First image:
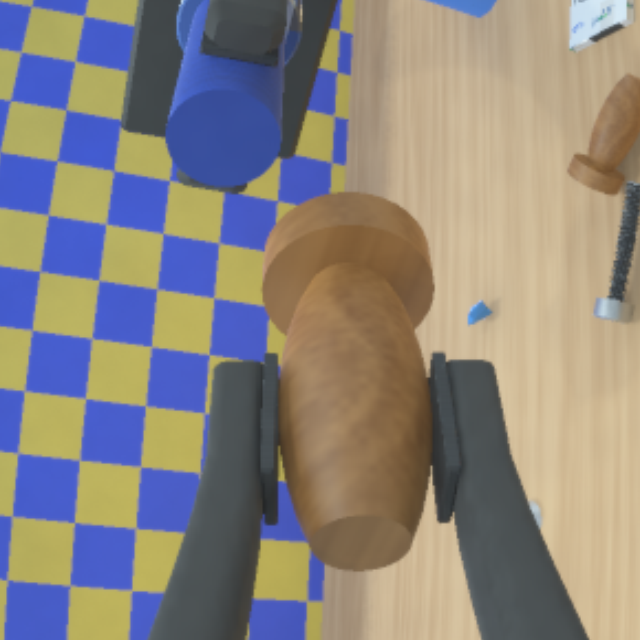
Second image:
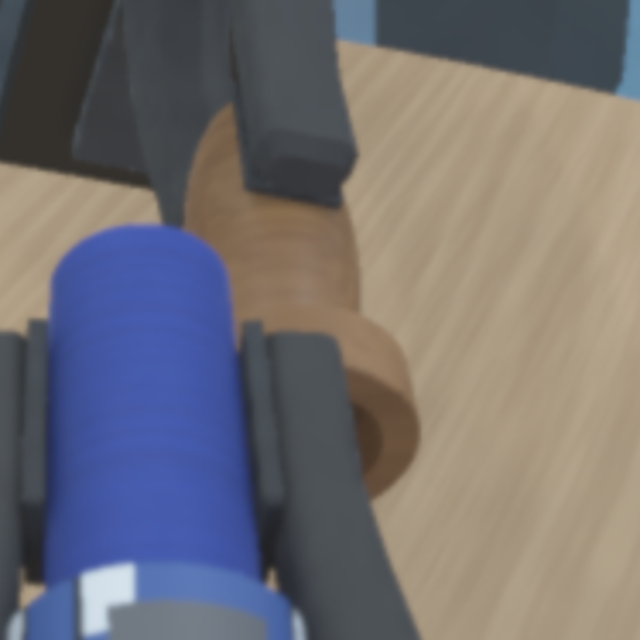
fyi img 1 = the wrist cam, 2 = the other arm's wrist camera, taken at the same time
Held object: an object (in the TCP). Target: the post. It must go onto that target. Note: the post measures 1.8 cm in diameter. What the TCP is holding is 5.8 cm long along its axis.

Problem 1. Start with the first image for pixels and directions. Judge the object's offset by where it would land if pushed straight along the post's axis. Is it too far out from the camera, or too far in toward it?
Too far out from the camera, 23.3 mm.
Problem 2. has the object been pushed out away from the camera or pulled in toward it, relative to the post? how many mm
pushed out away from the camera, 23.3 mm
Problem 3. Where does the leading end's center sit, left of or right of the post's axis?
right
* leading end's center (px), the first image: (346, 258)
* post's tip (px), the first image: (222, 139)
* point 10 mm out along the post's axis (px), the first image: (218, 175)
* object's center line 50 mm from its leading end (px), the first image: (358, 495)
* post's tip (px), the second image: (139, 291)
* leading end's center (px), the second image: (298, 450)
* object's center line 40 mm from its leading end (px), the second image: (265, 217)
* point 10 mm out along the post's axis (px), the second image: (136, 225)
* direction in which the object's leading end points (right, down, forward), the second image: [0.01, 0.74, -0.68]
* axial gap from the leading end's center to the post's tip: 0.1 mm
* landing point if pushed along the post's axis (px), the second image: (298, 451)
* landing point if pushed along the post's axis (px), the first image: (346, 258)
